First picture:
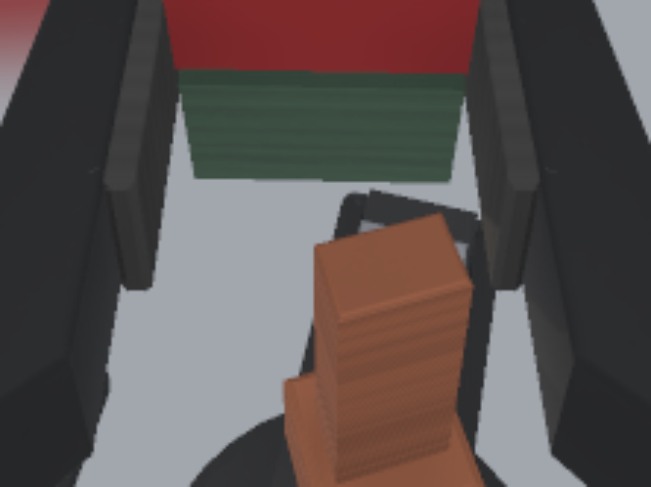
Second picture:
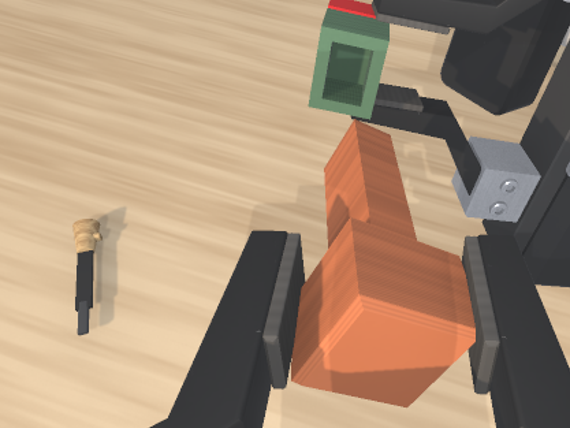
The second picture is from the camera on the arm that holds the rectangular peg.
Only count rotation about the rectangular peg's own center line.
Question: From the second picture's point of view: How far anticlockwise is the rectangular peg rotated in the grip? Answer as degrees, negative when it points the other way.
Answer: -30
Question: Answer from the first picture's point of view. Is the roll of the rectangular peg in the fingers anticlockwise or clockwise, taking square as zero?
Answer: Anticlockwise
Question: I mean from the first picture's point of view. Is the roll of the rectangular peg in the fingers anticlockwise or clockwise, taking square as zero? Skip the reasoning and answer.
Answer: Anticlockwise
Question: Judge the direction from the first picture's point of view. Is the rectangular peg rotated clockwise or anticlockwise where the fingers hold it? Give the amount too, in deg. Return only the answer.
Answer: Anticlockwise, 30 degrees
